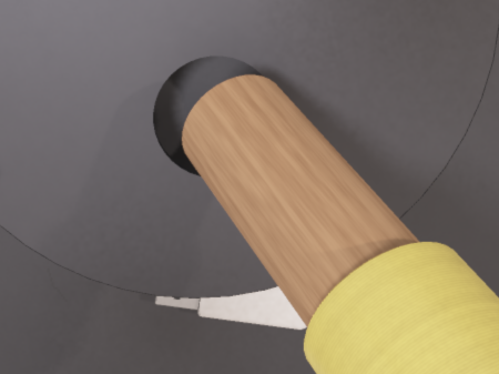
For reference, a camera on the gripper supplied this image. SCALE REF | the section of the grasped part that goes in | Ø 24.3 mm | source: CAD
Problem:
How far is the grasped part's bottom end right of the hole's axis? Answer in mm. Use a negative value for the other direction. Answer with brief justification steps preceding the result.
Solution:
Tip at (230, 118), hole at (215, 118)
Gap along the axis ≈ 13.4 mm
Pushed straight in, it lands at (227, 104)
Its miss has a component of 11.6 px right
Scale that way ≈ 4.36 px/mm
Offset = 11.6 / 4.36 = 2.7 mm
=> 2.7
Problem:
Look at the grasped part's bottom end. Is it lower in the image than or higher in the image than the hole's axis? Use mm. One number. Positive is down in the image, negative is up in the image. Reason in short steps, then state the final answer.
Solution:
Tip at (230, 118), hole at (215, 118)
Gap along the axis ≈ 13.4 mm
Pushed straight in, it lands at (227, 104)
Its miss has a component of 14.0 px up in the image
Scale that way ≈ 4.24 px/mm
Offset = 14.0 / 4.24 = 3.3 mm
=> -3.3
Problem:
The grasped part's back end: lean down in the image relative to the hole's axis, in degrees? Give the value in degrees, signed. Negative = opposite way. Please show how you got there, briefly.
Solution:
Tip at (230, 118)
50 mm back along its center line: (356, 277)
If it were straight, that would be at (241, 195)
The difference has a component of 98.0 px down in the image
At about 5.55 px/mm, that's 98.0 / 5.55 = 17.7 mm
Its back end leans asin(17.7 / 50) = 21° that way, so its tip points up in the image
=> 21
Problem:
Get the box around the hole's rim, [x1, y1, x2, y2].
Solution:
[153, 56, 278, 177]
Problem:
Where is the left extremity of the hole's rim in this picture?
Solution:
(153, 117)
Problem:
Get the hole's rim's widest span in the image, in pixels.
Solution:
126
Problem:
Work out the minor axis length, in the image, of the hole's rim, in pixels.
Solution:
121
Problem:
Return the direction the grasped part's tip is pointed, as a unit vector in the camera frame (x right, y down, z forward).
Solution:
[-0.38, -0.60, 0.71]
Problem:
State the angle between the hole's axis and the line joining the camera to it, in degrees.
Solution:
14
